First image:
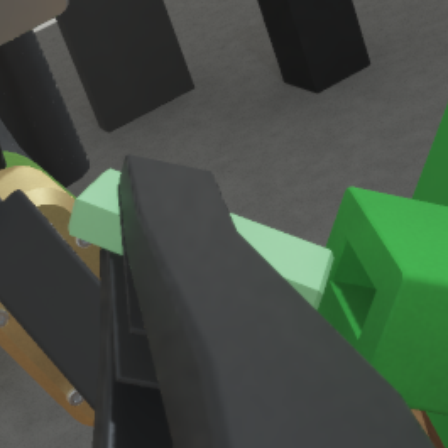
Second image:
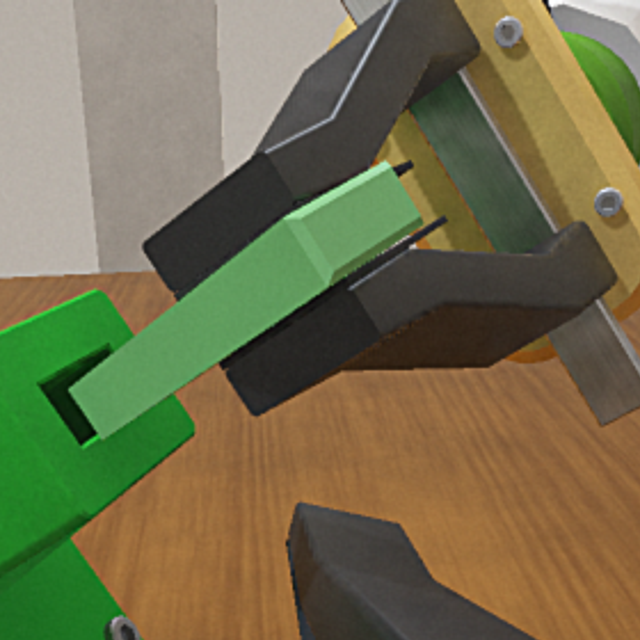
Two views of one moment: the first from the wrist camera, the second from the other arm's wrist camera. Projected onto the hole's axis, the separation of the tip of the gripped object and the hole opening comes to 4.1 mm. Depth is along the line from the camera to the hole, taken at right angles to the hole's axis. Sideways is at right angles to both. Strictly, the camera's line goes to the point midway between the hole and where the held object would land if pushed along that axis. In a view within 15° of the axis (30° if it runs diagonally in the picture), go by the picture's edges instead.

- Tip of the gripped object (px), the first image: [323, 289]
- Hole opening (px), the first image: [351, 285]
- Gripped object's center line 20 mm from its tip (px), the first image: [205, 244]
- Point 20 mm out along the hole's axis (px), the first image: [230, 261]
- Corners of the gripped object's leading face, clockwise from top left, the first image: [333, 257], [322, 294], [312, 322], [324, 283]
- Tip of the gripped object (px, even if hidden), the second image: [129, 387]
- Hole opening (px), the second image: [96, 393]
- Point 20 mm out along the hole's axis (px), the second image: [224, 302]
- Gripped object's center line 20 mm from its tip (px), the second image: [225, 317]
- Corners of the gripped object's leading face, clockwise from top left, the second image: [74, 394], [157, 344], [180, 380], [100, 433]
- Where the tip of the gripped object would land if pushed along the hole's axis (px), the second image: [104, 404]
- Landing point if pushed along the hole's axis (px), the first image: [348, 293]
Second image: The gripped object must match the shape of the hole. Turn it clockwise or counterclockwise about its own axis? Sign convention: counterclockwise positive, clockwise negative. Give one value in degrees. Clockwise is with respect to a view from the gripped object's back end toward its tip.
1
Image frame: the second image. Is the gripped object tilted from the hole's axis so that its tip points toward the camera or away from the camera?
Away
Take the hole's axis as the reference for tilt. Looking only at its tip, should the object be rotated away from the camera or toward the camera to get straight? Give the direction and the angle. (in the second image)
Toward the camera, 22°
